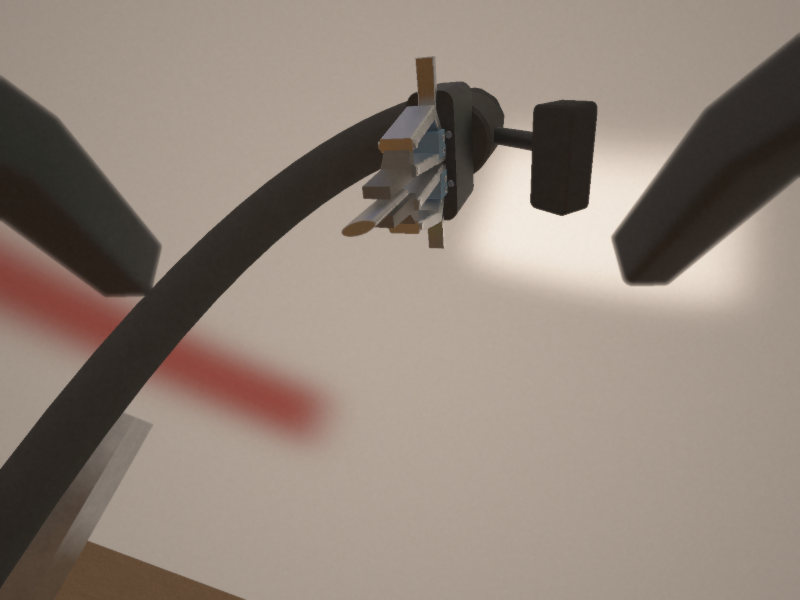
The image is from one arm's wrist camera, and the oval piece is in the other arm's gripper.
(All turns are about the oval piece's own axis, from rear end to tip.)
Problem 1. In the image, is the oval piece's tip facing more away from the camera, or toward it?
toward

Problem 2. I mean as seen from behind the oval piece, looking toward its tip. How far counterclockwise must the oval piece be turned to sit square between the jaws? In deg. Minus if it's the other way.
+18

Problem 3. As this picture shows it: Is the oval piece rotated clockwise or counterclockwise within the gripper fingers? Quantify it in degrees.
counterclockwise, 18 degrees

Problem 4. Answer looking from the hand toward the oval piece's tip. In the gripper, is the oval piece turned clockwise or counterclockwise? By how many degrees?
clockwise, 18 degrees
